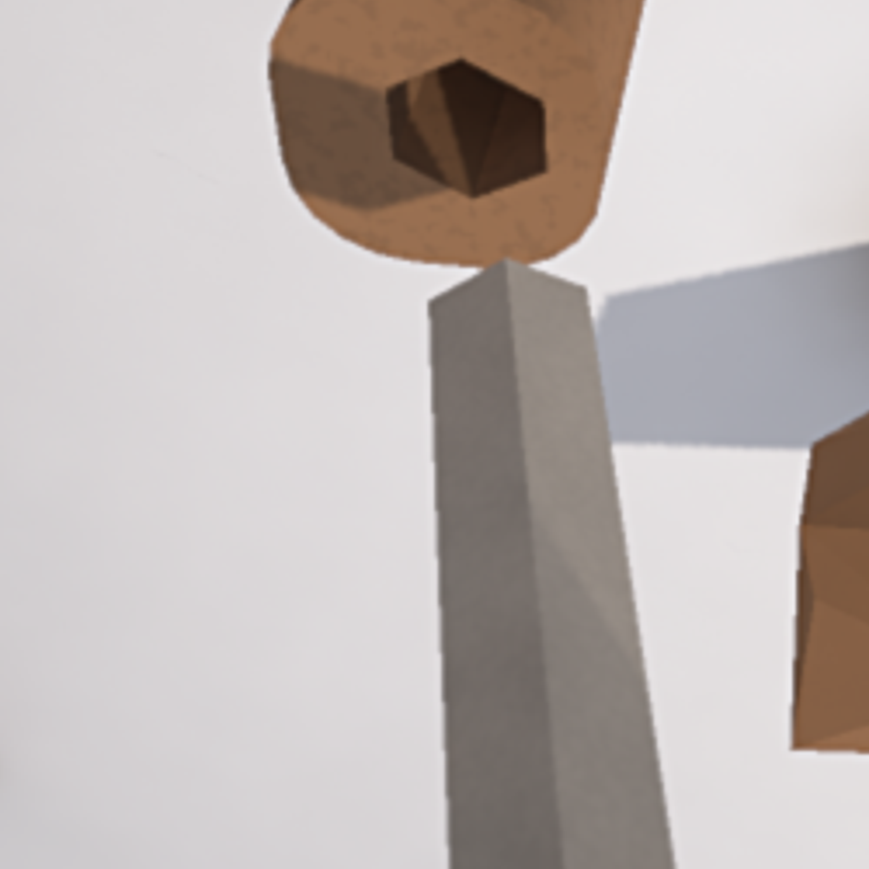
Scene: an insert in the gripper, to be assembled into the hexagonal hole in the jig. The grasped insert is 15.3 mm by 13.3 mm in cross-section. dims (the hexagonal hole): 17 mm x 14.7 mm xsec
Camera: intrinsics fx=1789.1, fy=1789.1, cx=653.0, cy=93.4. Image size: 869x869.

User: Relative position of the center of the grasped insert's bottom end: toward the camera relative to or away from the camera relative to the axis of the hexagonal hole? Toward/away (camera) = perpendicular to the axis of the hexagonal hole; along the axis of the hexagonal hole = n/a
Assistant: away
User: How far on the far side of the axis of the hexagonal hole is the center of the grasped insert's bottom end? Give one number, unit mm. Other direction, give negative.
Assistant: 2
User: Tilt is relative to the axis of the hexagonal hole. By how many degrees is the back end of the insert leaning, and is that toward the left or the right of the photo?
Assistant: 13°, toward the right.
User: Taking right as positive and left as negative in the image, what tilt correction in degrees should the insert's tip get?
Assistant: 13°
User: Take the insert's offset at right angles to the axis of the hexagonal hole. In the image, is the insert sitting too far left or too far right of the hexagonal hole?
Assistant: Right
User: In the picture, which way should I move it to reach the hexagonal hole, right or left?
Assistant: left
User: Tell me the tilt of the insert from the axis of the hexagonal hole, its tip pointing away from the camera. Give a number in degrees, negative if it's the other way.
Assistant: 9
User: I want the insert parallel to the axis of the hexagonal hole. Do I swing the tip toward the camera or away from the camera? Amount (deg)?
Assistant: toward, 9°
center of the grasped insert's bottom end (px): (509, 329)
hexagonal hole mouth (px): (467, 130)
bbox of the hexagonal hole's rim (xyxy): [385, 61, 547, 196]
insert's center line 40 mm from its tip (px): (547, 725)
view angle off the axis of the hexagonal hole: 42°
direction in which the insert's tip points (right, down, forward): [-0.13, -0.54, 0.83]
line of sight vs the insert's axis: 41°
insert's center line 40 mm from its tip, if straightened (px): (397, 757)
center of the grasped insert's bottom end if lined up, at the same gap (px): (416, 283)
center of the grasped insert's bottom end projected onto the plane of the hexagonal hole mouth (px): (550, 173)
